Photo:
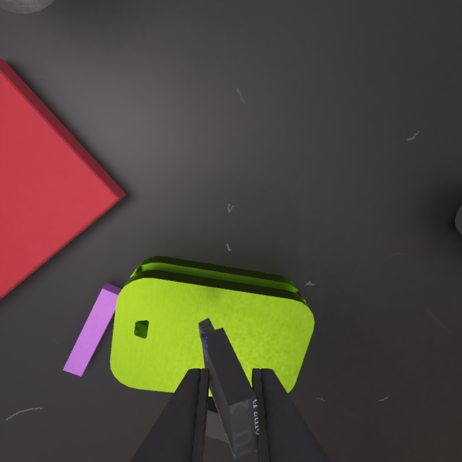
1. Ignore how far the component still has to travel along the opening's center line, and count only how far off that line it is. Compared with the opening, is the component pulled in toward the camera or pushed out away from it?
Pulled in
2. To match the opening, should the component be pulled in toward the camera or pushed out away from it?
Pushed out
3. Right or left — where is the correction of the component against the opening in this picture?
Left
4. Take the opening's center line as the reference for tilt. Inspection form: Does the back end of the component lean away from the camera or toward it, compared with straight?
The back end leans 10.9° toward the camera.
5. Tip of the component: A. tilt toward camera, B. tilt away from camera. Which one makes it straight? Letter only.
A
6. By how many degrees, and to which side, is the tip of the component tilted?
11.4° to the left
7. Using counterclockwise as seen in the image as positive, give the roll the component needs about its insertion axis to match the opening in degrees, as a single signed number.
-15.7
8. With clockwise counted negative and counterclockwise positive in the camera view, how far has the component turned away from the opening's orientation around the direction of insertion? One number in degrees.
+15.7°
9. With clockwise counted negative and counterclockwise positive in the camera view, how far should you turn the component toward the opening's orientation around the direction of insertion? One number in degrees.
-15.7°
